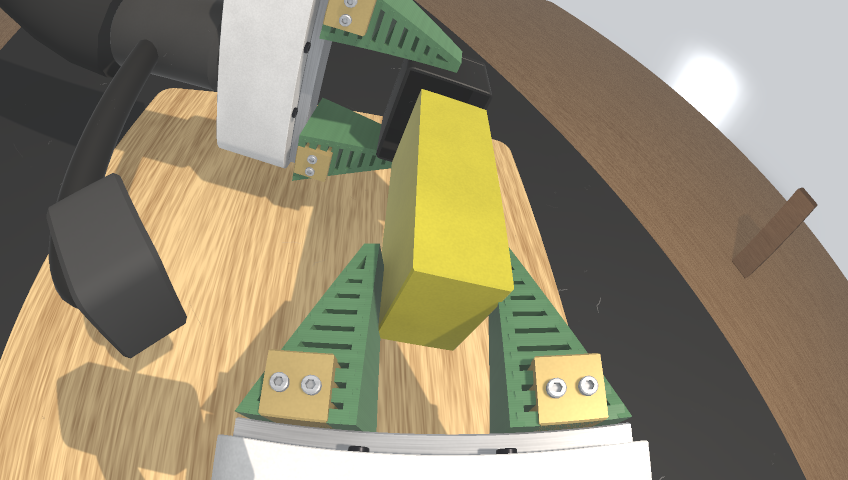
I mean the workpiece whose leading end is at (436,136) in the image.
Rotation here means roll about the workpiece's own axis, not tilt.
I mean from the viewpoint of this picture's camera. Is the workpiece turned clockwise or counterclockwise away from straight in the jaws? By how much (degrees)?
20 deg clockwise
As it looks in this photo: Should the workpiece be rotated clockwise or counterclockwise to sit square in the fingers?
counterclockwise
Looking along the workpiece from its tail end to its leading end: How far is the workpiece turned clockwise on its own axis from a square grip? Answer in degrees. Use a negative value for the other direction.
20
